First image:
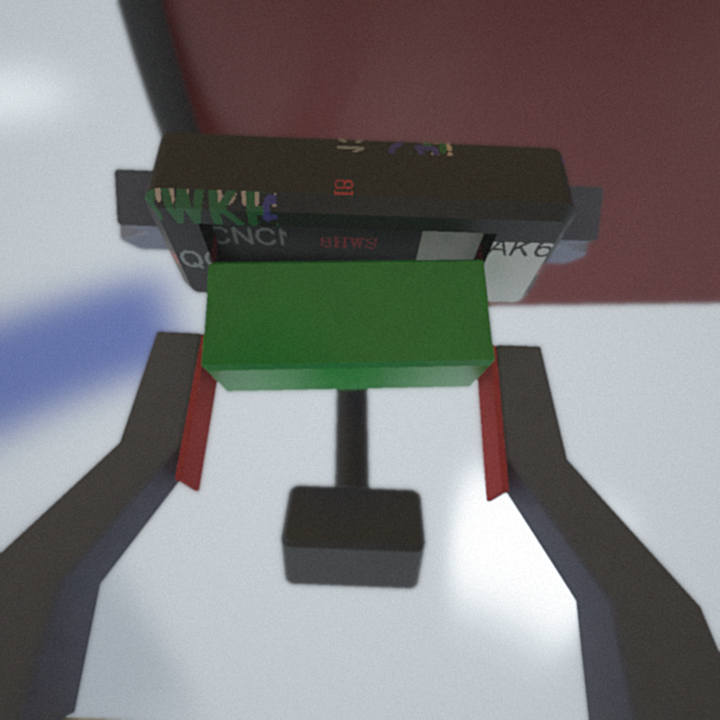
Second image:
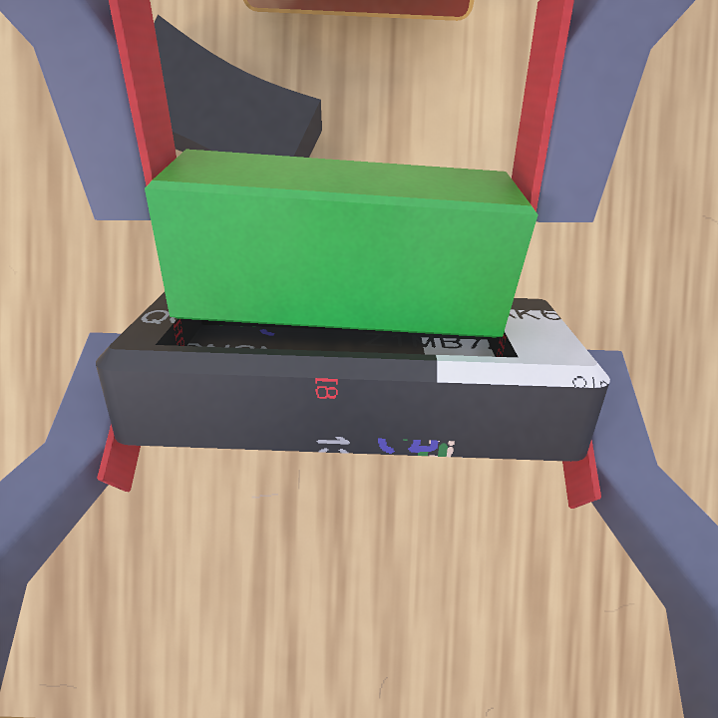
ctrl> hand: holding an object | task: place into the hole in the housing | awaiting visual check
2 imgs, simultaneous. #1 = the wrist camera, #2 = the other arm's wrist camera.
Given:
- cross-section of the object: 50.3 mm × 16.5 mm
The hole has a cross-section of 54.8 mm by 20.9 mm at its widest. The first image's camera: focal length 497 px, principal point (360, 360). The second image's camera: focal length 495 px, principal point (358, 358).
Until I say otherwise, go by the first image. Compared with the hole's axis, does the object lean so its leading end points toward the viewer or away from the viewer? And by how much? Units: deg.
Toward, 8°
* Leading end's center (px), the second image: (339, 303)
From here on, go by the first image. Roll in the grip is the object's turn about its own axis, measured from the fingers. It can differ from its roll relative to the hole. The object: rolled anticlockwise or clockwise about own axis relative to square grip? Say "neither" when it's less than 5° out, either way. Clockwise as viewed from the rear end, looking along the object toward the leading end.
neither
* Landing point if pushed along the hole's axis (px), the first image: (347, 264)
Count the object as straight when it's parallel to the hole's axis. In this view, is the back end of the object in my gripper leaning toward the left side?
No
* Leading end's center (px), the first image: (347, 279)
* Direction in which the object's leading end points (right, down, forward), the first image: [-0.03, -0.95, 0.30]
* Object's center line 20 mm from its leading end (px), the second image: (345, 180)
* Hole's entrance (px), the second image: (340, 322)
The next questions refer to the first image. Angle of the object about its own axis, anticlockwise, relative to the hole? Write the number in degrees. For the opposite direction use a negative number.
1
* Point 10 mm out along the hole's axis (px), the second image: (340, 265)
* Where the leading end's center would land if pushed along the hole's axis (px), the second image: (339, 323)
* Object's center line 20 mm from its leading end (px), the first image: (349, 375)
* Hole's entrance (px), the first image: (348, 263)
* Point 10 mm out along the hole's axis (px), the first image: (347, 305)
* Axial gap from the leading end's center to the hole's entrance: 4 mm
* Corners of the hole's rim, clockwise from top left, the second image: (198, 294), (489, 304), (518, 357), (155, 344)
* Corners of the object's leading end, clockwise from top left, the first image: (214, 262), (477, 259), (460, 293), (232, 296)
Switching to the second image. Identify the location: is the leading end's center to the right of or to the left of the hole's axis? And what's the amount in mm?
0 mm
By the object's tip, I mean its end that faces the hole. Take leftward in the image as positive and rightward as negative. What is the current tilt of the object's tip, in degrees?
2°
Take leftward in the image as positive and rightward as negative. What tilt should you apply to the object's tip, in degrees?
-2°
